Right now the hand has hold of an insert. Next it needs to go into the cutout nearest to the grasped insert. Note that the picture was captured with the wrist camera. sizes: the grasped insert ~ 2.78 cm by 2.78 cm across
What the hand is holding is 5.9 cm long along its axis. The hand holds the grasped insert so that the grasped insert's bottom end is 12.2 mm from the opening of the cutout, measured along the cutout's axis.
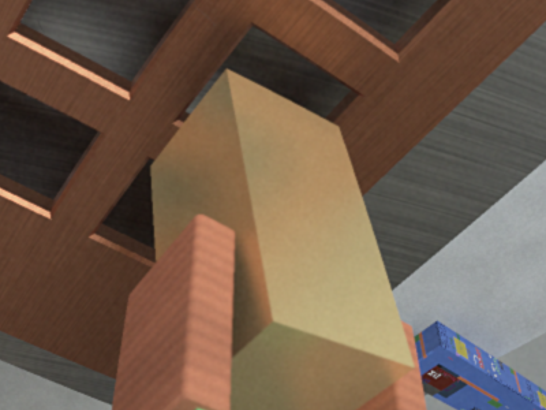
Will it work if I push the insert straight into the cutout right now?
No. Tilt the insert's rear end 8° left and 6° closer to the camera, pivoting on its leading end. Shift the insert 5 mm right and 1 mm closer to the camera. Then guide it straight in.
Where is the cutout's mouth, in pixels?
[267, 109]
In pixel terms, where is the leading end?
[244, 145]
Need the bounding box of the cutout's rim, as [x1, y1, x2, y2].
[178, 27, 359, 180]
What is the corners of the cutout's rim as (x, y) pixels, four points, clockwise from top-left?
[252, 27], [359, 97], [281, 180], [178, 122]
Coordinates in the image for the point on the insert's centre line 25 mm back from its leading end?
[261, 234]
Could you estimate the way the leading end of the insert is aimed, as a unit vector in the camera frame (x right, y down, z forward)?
[-0.13, -0.80, 0.58]
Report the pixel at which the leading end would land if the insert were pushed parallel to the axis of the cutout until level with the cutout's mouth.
[245, 113]
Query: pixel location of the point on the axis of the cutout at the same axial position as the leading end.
[268, 140]
